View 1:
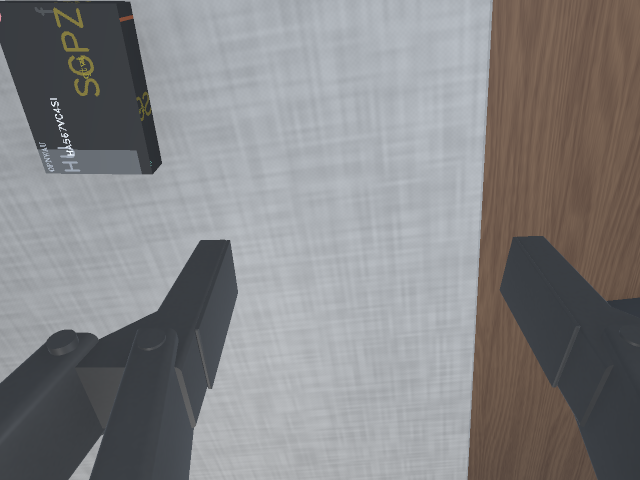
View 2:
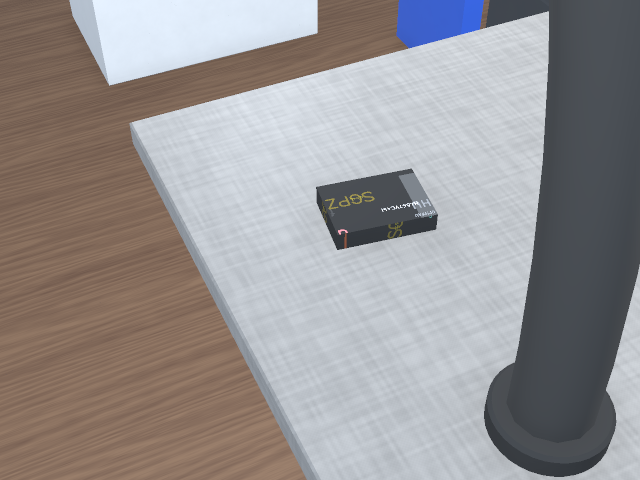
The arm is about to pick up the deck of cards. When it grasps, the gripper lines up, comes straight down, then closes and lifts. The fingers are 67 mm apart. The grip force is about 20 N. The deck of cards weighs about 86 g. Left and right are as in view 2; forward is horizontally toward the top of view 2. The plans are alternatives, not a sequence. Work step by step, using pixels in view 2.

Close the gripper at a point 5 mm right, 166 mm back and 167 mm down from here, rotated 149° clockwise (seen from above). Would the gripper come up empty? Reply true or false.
Open fingertips: (307, 212) and (366, 247)
Their height above the table: 6 mm
Way in: clear.
The fingers overlap it by 12 mm from their tips.
They meet a corner or a slope.
That's too steep for friction to hold.
Answer: true

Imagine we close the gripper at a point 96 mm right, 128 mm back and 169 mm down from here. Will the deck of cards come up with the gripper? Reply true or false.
Open fingertips: (423, 178) and (452, 226)
Their height above the table: 4 mm
Way in: clear.
Between the pads: nothing. They close 4 mm to the side of it.
Answer: false
